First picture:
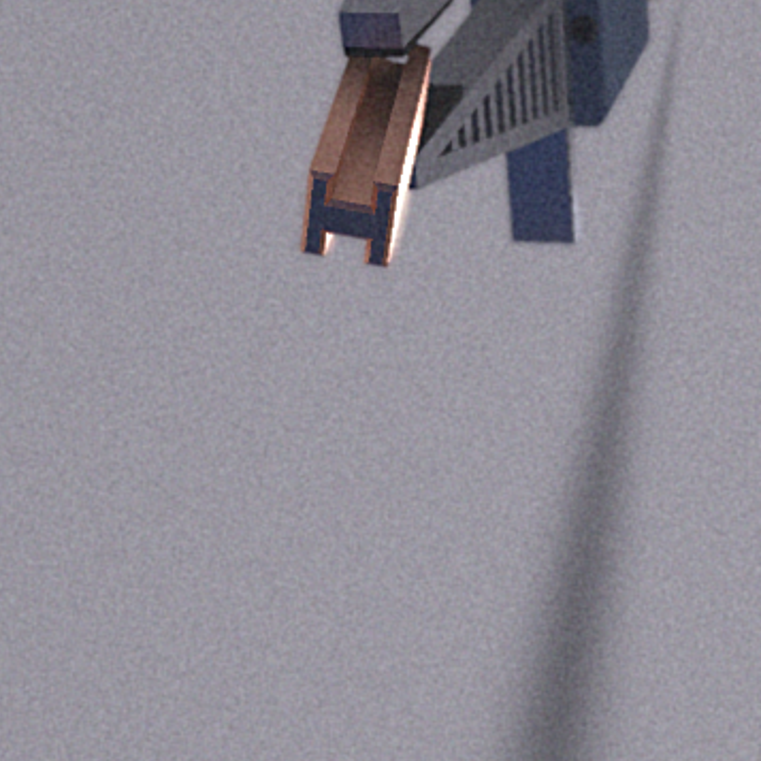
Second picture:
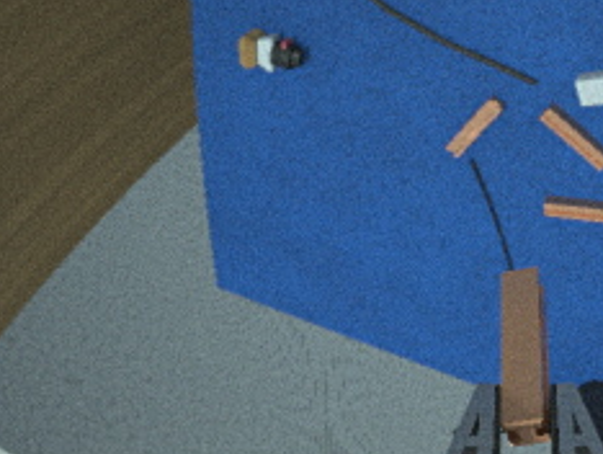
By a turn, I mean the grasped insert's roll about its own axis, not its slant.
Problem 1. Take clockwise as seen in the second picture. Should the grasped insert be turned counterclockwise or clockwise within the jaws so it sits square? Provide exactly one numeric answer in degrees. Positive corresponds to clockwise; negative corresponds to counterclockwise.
+13
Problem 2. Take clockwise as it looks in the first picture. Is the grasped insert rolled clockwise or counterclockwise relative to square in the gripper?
clockwise
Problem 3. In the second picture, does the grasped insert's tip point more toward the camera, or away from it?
away
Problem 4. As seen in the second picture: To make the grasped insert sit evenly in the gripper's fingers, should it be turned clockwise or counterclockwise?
clockwise
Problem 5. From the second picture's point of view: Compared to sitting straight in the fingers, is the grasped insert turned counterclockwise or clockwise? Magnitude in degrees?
counterclockwise, 13°
